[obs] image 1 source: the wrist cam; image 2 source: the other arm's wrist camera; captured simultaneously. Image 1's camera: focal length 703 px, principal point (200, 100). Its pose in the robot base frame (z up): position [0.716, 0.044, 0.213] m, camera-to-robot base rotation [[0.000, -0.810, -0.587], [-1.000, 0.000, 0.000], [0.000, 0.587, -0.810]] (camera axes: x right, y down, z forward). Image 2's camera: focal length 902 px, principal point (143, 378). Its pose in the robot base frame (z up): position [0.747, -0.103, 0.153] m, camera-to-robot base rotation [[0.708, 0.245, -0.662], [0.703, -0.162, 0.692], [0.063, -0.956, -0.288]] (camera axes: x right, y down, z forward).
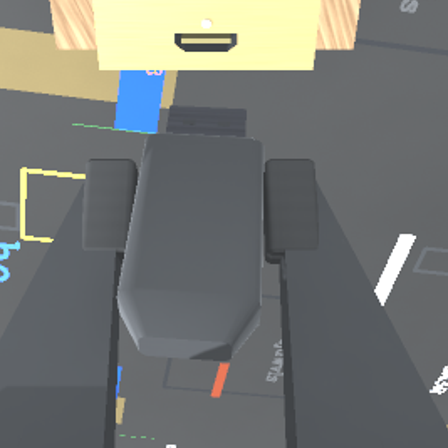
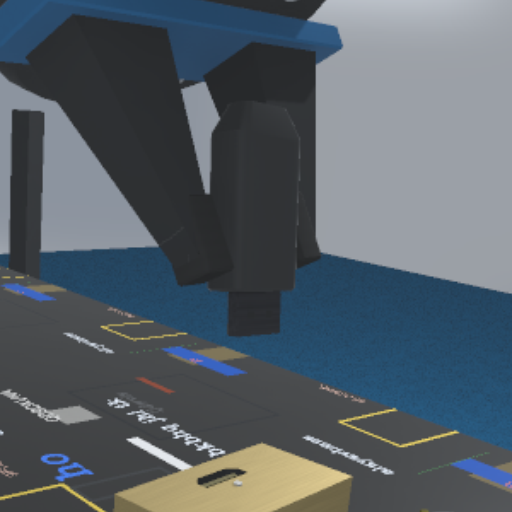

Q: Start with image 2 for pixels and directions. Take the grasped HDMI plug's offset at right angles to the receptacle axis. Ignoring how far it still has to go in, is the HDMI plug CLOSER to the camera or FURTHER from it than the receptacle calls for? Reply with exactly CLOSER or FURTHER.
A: CLOSER
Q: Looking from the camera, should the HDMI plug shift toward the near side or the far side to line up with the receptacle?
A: Far side
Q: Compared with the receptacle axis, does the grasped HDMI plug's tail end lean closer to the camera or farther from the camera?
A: farther
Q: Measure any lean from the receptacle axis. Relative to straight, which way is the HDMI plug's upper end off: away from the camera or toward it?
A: Its upper end is off away from the camera.
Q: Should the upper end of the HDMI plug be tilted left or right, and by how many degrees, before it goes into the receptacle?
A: Right, 3.7 degrees
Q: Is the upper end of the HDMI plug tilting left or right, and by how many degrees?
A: Left, 3.7 degrees
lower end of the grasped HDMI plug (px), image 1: (208, 114)
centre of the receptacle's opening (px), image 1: (206, 42)
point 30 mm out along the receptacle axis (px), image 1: (207, 123)
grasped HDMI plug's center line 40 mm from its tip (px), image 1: (188, 311)
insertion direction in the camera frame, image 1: [0.00, -0.59, 0.81]
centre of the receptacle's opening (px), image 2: (219, 476)
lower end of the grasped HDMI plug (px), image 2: (250, 334)
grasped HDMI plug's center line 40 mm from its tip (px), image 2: (256, 135)
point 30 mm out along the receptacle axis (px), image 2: (232, 345)
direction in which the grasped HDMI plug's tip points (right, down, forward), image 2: [-0.02, 0.99, 0.14]
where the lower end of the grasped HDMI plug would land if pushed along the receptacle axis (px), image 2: (235, 483)
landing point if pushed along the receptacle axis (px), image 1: (206, 24)
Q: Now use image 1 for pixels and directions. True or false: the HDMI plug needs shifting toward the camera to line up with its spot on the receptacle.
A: False
